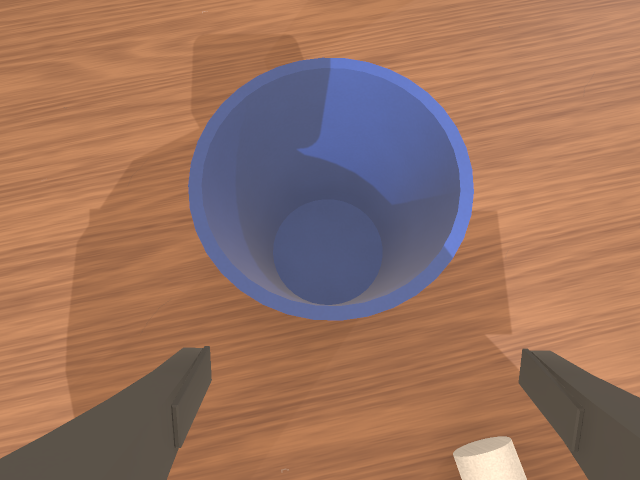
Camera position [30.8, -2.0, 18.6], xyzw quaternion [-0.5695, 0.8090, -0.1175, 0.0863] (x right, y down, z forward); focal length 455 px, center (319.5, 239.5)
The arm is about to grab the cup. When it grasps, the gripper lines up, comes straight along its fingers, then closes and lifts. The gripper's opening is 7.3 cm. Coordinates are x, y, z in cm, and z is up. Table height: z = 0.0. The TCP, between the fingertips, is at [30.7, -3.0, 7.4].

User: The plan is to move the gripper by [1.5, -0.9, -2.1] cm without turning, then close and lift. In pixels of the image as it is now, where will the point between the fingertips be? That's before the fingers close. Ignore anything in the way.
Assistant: [368, 304]

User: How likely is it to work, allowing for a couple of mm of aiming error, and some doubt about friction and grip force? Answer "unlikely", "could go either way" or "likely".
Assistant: unlikely

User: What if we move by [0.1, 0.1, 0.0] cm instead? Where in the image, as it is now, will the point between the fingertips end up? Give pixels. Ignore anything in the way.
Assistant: [358, 362]

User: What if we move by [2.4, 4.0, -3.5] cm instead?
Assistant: [209, 338]
